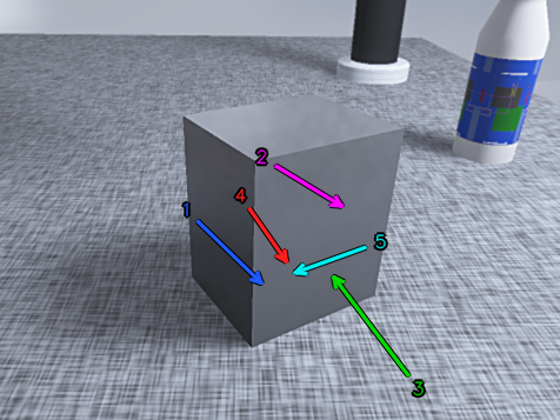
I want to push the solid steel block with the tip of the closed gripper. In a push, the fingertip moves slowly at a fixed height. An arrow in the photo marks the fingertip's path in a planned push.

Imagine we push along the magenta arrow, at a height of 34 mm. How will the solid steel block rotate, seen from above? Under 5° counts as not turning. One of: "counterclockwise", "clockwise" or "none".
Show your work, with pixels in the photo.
The push goes from [276, 166] to [341, 205].
In the photo, it goes mostly right.
The center of mass is at [285, 211]. Projected to the push's height, it's at [284, 224].
The push's line passes above the center of mass.
Pushing right, above the center of mass, turns it clockwise.
Answer: clockwise
